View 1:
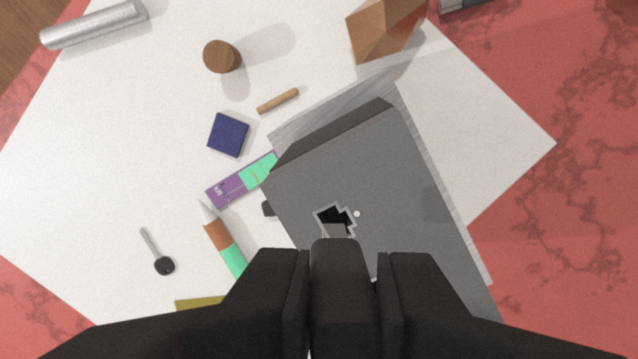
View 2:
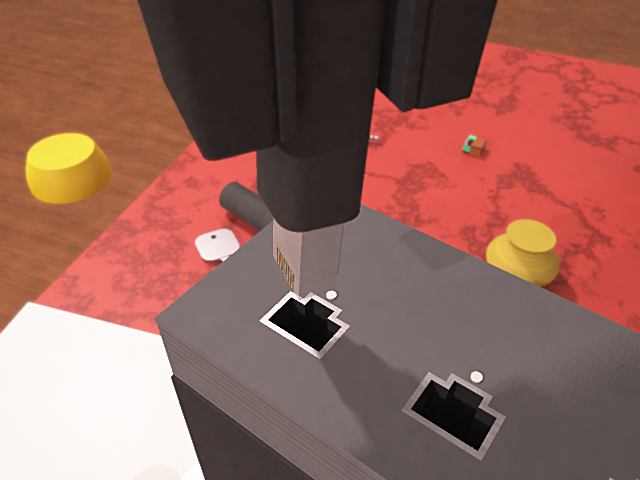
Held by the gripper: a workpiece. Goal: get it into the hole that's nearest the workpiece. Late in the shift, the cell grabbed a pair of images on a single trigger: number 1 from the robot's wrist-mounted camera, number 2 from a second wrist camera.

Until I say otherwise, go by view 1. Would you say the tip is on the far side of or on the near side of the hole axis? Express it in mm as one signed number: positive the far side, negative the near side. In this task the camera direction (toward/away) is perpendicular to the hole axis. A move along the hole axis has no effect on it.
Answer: 0.0
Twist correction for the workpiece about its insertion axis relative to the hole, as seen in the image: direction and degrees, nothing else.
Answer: counterclockwise 29°
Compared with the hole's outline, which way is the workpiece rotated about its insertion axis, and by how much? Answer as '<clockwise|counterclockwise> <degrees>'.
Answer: clockwise 29
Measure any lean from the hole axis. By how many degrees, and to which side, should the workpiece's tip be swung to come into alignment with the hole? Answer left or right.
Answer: 5 degrees, right
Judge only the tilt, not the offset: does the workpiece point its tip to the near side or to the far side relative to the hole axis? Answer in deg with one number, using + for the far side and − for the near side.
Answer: 3
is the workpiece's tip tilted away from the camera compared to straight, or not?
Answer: yes
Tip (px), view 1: (332, 241)
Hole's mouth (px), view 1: (334, 224)
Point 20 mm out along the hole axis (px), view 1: (332, 251)
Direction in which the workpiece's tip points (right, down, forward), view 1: [0.00, -0.22, 0.98]
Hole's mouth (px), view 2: (304, 323)
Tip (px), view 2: (303, 273)
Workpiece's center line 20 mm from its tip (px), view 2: (308, 173)
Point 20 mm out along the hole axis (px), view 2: (302, 247)
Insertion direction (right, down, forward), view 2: [-0.01, 0.71, 0.70]
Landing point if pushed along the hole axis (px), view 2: (304, 323)
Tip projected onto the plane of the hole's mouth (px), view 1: (334, 224)
